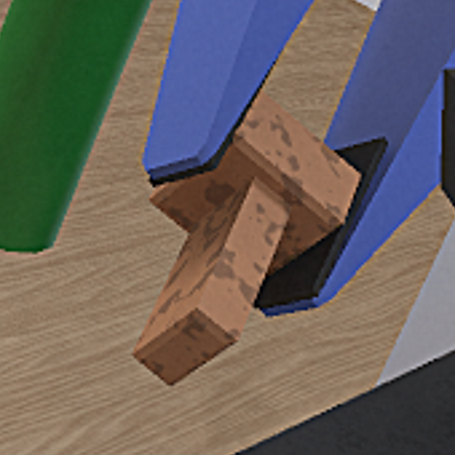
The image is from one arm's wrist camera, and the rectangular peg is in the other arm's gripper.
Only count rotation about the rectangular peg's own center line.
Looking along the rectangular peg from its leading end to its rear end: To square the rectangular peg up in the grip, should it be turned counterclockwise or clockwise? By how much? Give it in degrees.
Clockwise, 16°

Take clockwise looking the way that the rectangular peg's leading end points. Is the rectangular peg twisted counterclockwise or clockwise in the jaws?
Clockwise

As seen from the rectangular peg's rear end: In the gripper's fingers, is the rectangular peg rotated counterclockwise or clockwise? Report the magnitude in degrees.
Clockwise, 16°

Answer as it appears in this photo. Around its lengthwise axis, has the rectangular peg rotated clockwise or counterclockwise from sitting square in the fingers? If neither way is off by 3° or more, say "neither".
Counterclockwise

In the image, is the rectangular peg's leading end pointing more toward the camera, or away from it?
Toward
